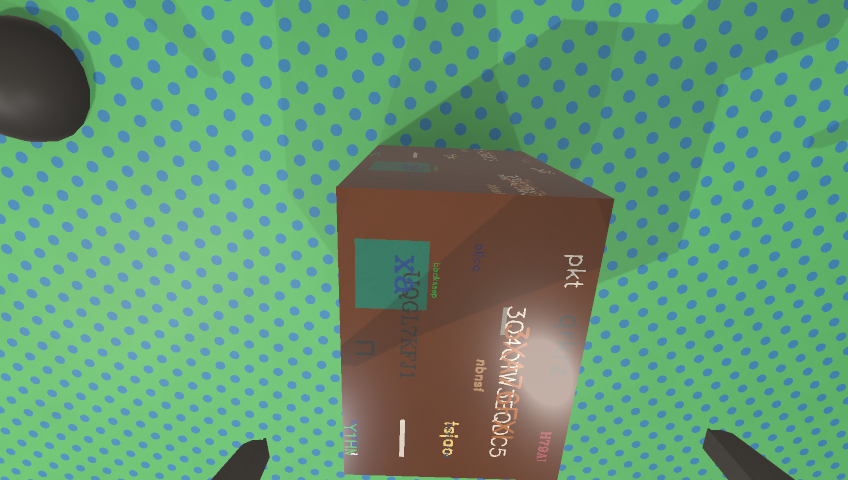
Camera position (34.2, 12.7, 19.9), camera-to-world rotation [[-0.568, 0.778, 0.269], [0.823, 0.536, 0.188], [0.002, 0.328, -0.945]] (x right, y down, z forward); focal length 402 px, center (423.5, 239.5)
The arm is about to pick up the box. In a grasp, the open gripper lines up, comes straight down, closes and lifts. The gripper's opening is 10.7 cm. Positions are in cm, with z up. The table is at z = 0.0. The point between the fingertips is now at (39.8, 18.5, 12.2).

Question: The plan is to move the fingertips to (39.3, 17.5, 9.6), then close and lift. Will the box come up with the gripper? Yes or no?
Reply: Yes
